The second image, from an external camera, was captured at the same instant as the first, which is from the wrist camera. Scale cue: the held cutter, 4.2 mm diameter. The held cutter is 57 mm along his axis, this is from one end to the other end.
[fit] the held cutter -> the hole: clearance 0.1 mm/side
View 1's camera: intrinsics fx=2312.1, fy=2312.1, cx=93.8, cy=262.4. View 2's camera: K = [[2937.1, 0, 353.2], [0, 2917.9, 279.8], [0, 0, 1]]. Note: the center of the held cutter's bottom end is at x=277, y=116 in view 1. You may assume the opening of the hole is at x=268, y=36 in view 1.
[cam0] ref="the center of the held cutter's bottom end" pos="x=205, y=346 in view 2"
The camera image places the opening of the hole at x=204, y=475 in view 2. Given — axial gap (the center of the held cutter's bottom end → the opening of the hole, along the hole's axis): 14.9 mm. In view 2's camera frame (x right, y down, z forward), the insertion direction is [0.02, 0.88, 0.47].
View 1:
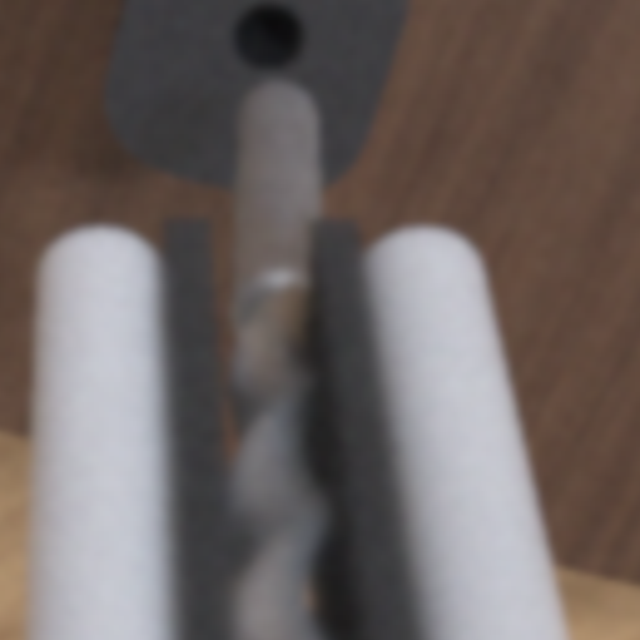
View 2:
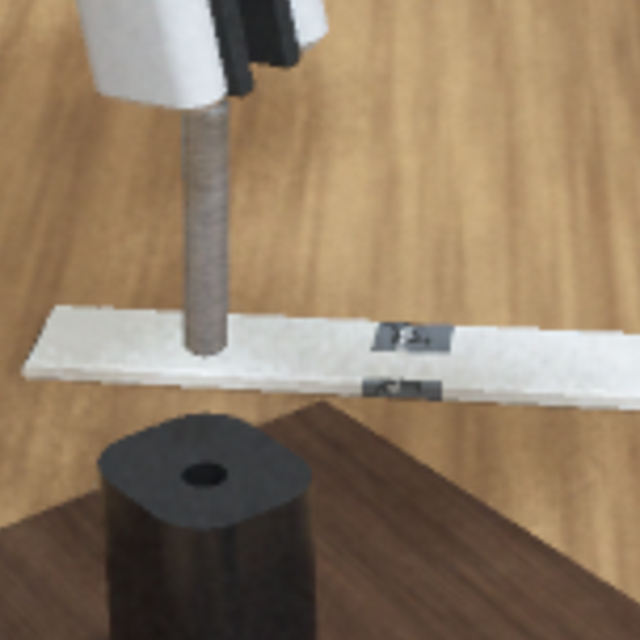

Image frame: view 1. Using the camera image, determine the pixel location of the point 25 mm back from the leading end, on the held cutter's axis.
x=278, y=312
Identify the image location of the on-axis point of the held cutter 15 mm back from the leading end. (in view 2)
x=205, y=206
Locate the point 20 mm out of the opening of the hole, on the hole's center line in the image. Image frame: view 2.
x=194, y=290
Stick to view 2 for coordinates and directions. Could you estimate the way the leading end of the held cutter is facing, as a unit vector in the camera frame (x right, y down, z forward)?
[-0.03, 0.86, 0.52]
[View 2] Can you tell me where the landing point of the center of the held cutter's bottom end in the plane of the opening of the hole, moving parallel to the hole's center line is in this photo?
x=212, y=483
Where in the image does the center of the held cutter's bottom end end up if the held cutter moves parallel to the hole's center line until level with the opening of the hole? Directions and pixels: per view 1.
x=281, y=12
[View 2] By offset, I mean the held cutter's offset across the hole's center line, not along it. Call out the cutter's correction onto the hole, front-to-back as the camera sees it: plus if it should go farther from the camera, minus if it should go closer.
+1.6 mm
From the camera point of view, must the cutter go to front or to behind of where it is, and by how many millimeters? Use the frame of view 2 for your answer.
To behind, 1.6 mm
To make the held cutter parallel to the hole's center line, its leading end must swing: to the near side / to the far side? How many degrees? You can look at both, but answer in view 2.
3° to the near side
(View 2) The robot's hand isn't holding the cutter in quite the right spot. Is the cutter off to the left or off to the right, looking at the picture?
It's off to the right.
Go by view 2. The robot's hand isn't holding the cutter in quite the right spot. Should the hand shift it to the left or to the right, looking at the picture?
It should shift it to the left.
